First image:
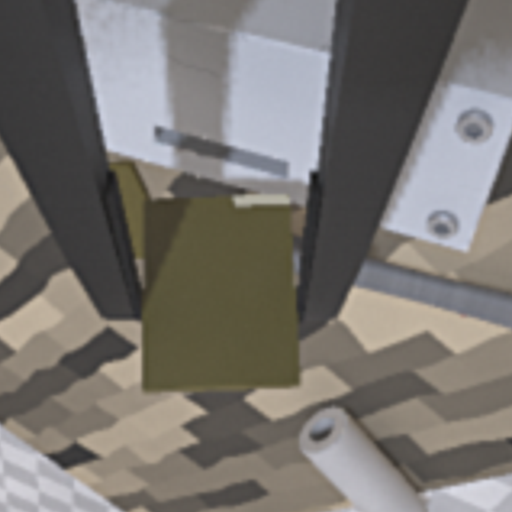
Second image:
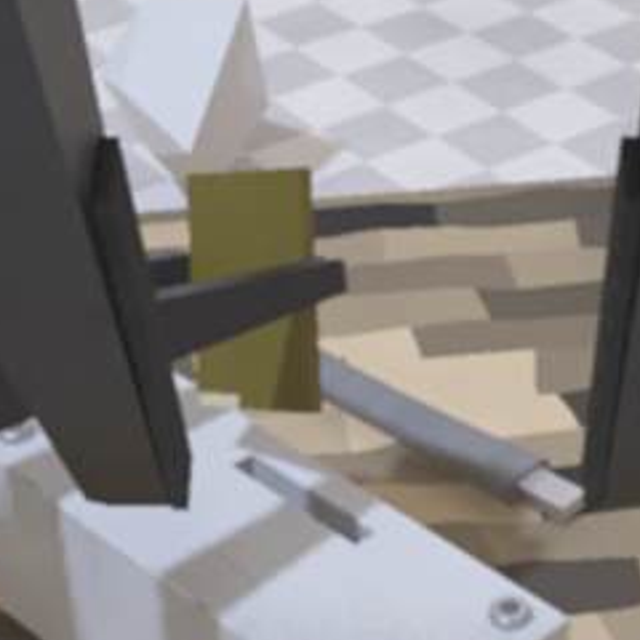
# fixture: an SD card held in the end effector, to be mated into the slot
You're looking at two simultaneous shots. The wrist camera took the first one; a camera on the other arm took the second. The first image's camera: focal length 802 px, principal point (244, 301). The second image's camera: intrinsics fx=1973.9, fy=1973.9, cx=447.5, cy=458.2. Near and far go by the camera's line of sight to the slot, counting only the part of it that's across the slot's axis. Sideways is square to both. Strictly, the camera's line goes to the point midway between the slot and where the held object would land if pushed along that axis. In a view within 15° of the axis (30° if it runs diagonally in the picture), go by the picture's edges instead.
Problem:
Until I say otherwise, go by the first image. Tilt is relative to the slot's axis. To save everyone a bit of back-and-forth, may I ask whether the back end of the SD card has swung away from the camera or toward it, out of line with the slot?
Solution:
Away

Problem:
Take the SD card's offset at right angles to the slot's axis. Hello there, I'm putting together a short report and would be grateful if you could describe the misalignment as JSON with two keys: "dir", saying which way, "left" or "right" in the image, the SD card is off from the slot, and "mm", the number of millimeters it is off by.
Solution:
{"dir": "right", "mm": 3.5}

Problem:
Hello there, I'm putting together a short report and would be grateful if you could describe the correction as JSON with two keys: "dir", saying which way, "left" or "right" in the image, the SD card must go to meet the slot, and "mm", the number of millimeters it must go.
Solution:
{"dir": "left", "mm": 3.5}

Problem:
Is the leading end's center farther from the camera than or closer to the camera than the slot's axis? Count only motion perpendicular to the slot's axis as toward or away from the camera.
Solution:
Closer

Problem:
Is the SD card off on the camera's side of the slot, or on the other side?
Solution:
the camera's side
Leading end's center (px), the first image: (216, 198)
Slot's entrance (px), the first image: (220, 152)
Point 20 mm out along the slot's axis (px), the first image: (175, 225)
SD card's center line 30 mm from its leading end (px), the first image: (221, 376)
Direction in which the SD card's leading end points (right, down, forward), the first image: [-0.04, -0.94, 0.34]
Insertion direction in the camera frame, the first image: [0.34, -0.71, 0.61]
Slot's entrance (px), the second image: (302, 497)
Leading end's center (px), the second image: (258, 409)
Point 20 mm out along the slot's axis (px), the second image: (293, 379)
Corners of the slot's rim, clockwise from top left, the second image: (232, 464), (251, 452), (375, 531), (355, 544)
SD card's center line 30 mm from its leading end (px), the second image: (247, 185)
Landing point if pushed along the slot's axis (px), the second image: (265, 490)
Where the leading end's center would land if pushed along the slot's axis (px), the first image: (245, 147)

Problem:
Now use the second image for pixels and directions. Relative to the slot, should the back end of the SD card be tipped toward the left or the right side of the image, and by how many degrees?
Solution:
Toward the left side, 2 degrees

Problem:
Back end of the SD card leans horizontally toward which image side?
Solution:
Right
